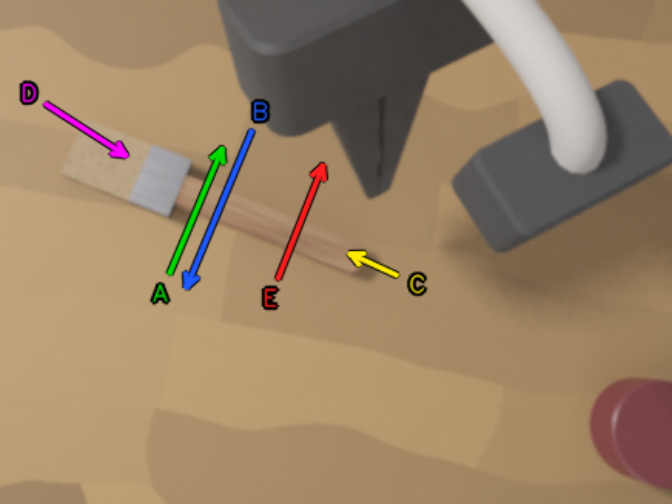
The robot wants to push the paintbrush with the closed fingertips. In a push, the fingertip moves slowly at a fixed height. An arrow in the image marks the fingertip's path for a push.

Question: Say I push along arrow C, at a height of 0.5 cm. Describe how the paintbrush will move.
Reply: It slides along with almost no turn.
